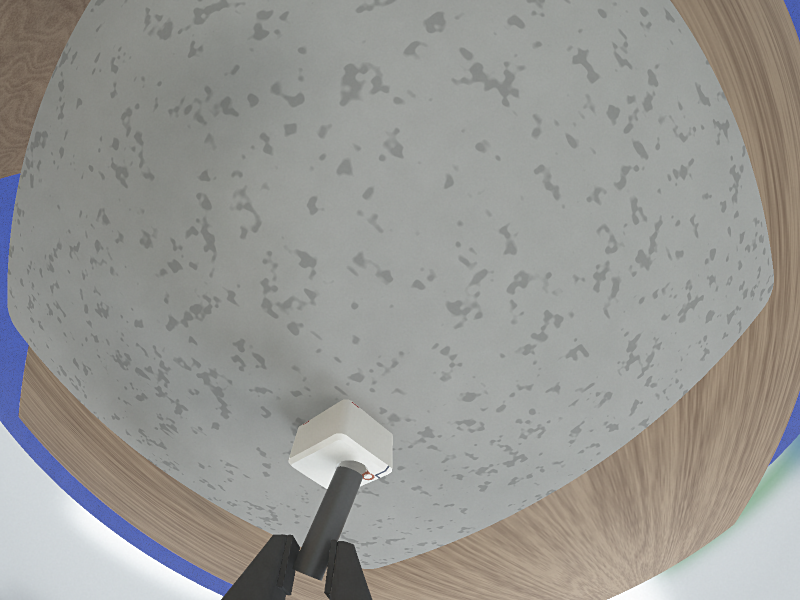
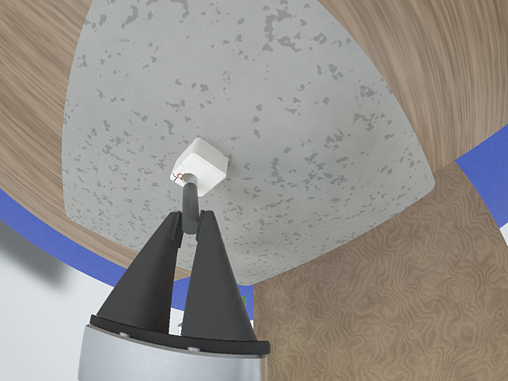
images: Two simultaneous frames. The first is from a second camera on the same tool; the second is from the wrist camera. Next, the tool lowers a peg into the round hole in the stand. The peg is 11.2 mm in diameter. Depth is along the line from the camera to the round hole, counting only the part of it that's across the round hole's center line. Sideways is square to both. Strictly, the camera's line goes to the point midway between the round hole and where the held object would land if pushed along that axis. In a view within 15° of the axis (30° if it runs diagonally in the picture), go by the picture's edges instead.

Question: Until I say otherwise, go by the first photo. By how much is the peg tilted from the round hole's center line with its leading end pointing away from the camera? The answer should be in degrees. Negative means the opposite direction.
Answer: -16
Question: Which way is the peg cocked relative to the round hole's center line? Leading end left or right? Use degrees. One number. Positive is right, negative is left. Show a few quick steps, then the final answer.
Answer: Leading end at [349, 473]
30 mm back along its center line: [321, 539]
If it were straight, that would be at [341, 539]
The difference has a component of 20.2 px left
At about 2.85 px/mm, that's 20.2 / 2.85 = 7.1 mm
Its tail end leans asin(7.1 / 30) = 14° that way, so its leading end points right
So: +14
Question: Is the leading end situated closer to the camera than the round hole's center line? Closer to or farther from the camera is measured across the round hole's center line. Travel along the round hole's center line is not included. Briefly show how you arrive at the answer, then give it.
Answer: The first photo: leading end at [349, 473], round hole at [351, 470]
The second photo: leading end at [190, 188], round hole at [189, 179]
Let g be the gap along the axis, d the offset away from the first photo's camera, and s the offset to the right in the first photo
s ≈ -0.7 mm
In the first photo it looks 1.3 mm out along the axis: 0.82 g + 0.58 d = 1.3
In the second photo it looks 6.7 mm out along the axis: 0.73 g - 0.65 d + 0.23 s = 6.7
Solving: g = 5.0 mm, d = -4.9 mm
So: yes
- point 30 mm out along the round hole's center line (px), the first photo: [344, 532]
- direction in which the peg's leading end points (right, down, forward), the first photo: [0.28, -0.60, 0.75]
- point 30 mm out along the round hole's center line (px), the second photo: [181, 210]
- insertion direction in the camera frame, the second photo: [0.00, -0.73, 0.68]
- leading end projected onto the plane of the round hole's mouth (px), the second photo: [191, 184]
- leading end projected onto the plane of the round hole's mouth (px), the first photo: [351, 463]
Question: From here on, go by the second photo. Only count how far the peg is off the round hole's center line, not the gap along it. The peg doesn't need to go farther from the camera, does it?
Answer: No, it doesn't.
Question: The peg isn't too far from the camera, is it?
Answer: Yes, it is.
